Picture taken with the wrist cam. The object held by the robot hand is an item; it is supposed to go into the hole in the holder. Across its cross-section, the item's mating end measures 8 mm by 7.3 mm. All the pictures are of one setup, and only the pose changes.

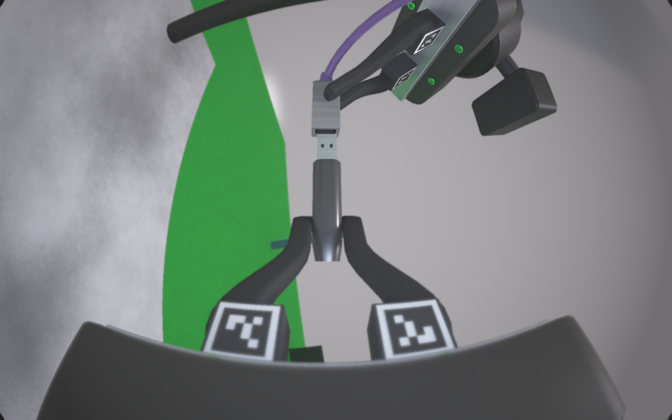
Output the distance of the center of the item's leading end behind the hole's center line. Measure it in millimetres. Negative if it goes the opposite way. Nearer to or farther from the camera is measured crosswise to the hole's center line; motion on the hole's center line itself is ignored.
+1.5
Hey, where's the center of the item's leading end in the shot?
x=326, y=137
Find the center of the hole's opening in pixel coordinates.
x=325, y=132

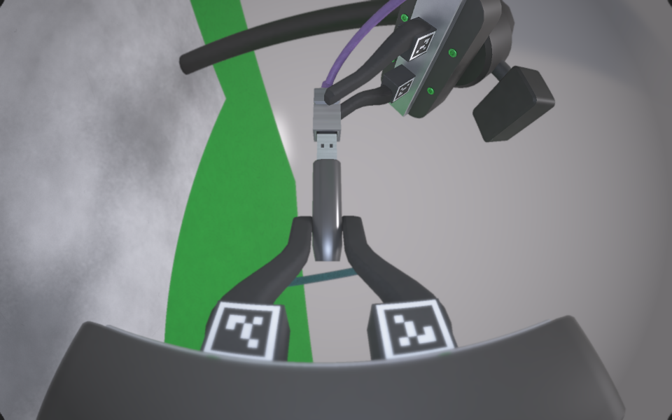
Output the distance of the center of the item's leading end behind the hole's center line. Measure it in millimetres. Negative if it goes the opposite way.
0.0
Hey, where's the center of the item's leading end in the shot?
x=326, y=137
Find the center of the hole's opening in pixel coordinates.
x=326, y=135

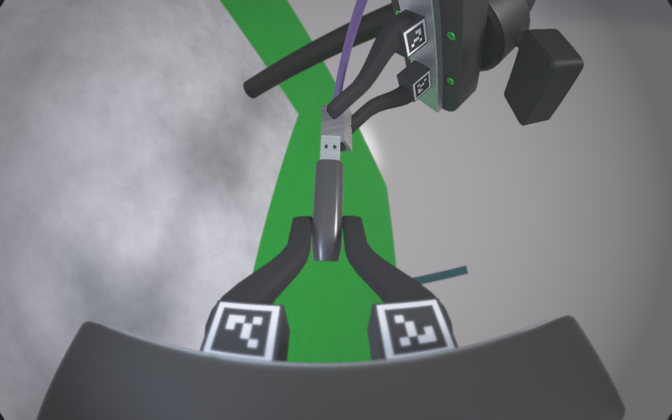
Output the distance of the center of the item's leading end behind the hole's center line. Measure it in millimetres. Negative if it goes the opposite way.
-8.6
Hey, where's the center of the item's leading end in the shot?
x=330, y=139
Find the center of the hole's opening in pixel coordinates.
x=336, y=147

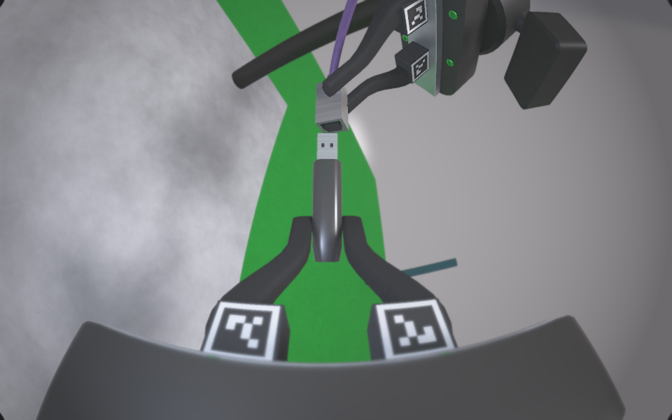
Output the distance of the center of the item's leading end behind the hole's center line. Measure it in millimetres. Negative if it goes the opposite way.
-0.6
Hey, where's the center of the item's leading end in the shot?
x=327, y=136
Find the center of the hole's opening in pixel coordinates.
x=332, y=126

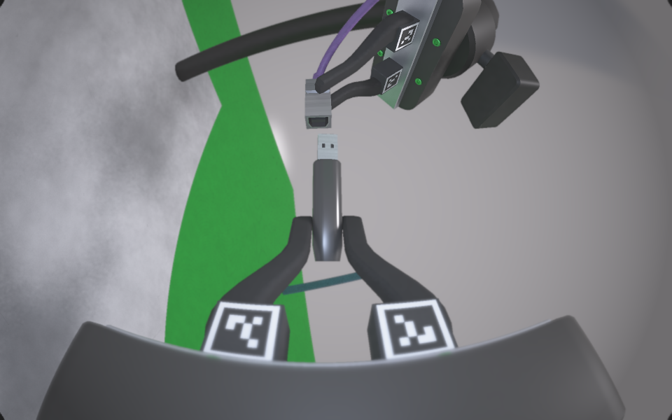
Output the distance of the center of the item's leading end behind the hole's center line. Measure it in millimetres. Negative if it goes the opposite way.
-1.7
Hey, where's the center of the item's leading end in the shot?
x=326, y=137
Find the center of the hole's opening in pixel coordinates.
x=318, y=122

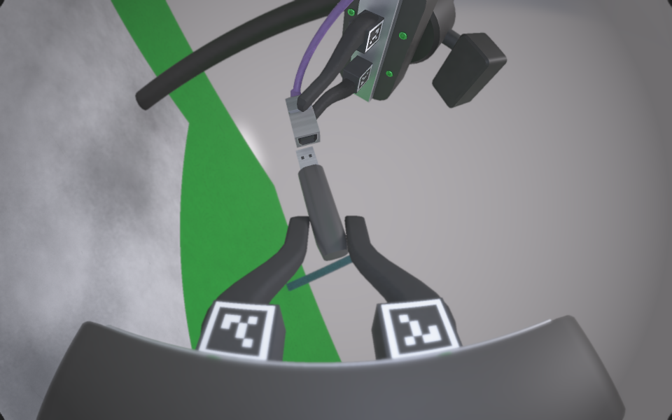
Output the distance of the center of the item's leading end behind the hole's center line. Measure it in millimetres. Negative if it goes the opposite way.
+2.7
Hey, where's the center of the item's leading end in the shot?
x=305, y=153
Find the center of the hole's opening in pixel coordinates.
x=307, y=139

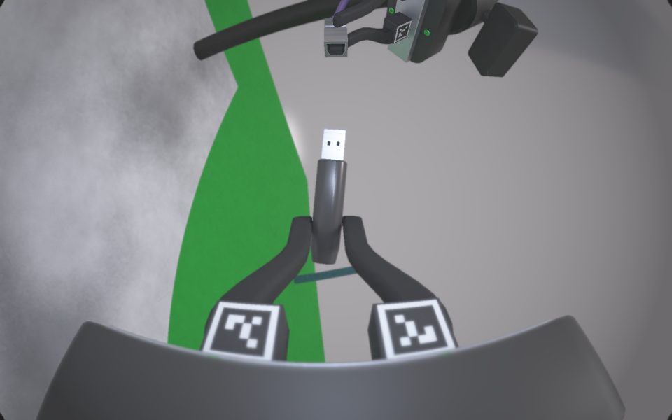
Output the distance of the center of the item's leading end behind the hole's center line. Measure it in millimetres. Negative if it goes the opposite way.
-1.2
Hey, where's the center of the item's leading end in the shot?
x=335, y=131
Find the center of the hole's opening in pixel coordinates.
x=336, y=49

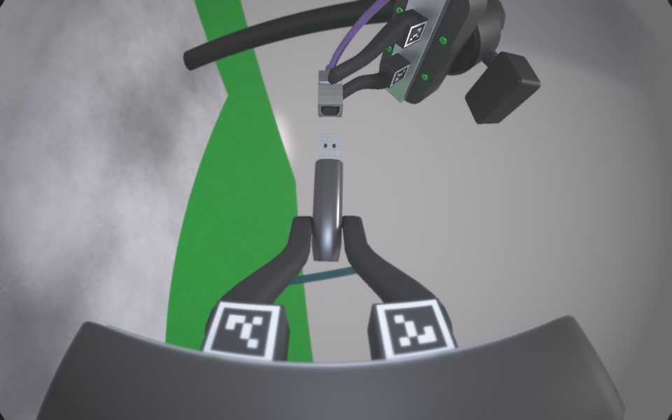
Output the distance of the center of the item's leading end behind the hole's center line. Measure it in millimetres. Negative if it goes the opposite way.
-5.5
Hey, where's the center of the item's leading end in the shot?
x=330, y=137
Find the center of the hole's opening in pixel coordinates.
x=330, y=110
